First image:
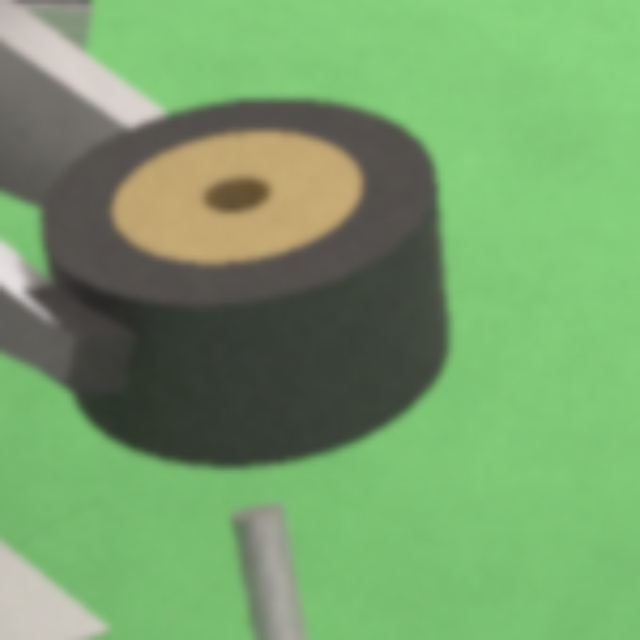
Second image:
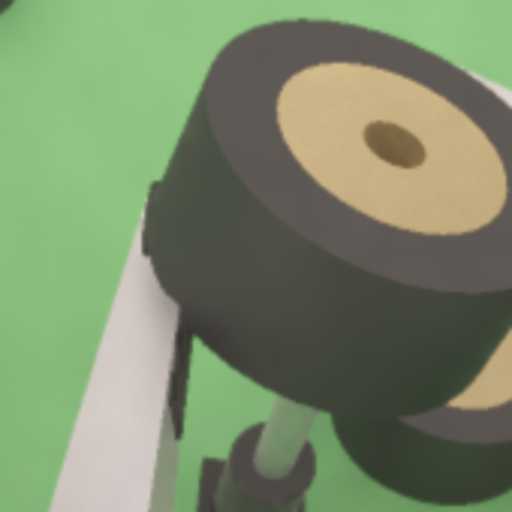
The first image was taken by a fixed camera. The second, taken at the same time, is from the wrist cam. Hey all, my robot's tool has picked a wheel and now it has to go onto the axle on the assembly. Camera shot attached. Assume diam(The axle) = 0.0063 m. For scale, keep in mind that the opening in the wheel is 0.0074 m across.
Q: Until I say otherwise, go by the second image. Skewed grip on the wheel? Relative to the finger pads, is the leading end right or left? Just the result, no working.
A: left
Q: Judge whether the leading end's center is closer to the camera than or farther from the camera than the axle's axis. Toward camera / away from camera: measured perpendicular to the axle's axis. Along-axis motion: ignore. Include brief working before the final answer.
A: The second image: leading end at (321, 276), axle at (320, 348)
The first image: leading end at (259, 359), axle at (257, 511)
Let g be the gap along the axis, d the offset away from the second image's camera, and s the offset to the right in the second image
s ≈ -3.1 mm
In the second image it looks 7.8 mm out along the axis: 0.4 g + 0.92 d + 0.02 s = 7.8
In the first image it looks 16.6 mm out along the axis: 0.97 g - 0.21 d - 0.08 s = 16.6
Solving: g = 17.1 mm, d = 1.1 mm
=> farther
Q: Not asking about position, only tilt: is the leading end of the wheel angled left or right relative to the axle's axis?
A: left
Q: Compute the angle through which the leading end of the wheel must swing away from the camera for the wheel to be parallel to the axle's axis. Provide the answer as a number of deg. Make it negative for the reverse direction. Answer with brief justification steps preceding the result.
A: Leading end at (321, 276)
20 mm back along its center line: (390, 151)
If it were straight, that would be at (351, 195)
The difference has a component of 63.4 px farther from the camera
At about 8.12 px/mm, that's 63.4 / 8.12 = 7.8 mm
Its tail end leans asin(7.8 / 20) = 23° that way, so its leading end points closer to the camera
=> 23
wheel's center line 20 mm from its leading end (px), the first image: (238, 203)
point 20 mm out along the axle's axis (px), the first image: (225, 339)
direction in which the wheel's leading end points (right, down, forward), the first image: [0.13, 0.78, 0.62]
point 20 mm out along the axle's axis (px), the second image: (348, 283)
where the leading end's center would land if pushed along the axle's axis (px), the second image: (300, 332)
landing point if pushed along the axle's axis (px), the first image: (285, 506)
